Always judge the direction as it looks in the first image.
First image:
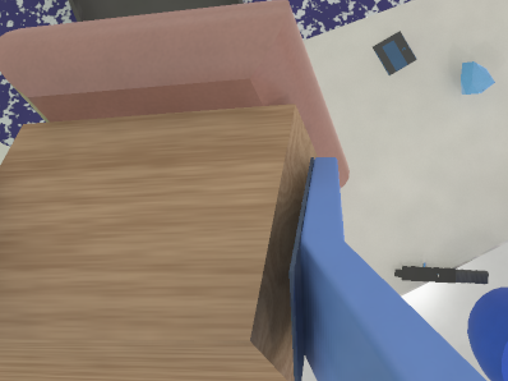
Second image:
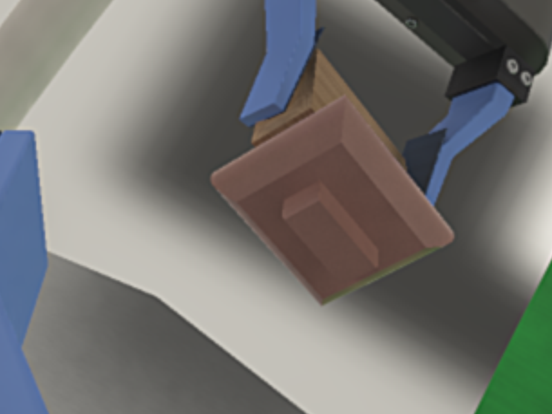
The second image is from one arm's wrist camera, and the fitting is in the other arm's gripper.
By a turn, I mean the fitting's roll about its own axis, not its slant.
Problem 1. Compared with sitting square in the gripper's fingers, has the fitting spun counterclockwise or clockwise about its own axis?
counterclockwise
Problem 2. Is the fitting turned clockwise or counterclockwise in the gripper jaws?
counterclockwise
